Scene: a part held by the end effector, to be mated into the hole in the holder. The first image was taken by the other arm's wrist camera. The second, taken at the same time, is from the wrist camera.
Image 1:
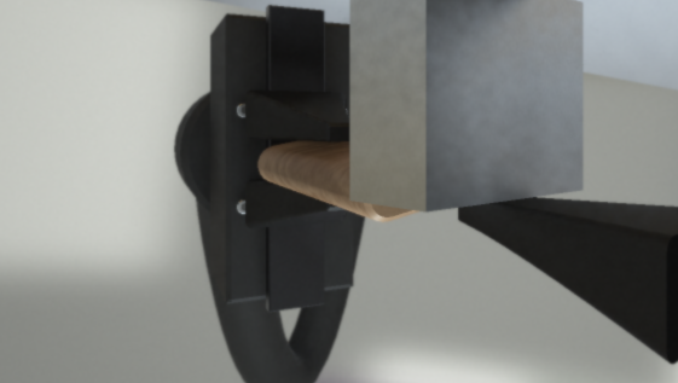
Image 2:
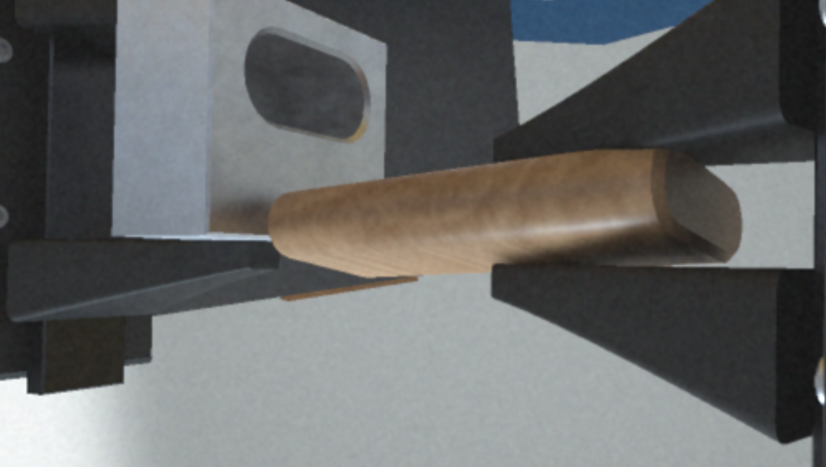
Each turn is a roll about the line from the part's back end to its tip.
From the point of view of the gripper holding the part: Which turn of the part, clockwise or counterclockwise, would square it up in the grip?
counterclockwise
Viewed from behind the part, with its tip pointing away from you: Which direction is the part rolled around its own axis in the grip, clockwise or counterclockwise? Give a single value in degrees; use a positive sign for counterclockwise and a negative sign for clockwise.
-10.7
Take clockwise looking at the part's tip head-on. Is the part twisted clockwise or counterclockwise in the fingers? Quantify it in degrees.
counterclockwise, 10.7°
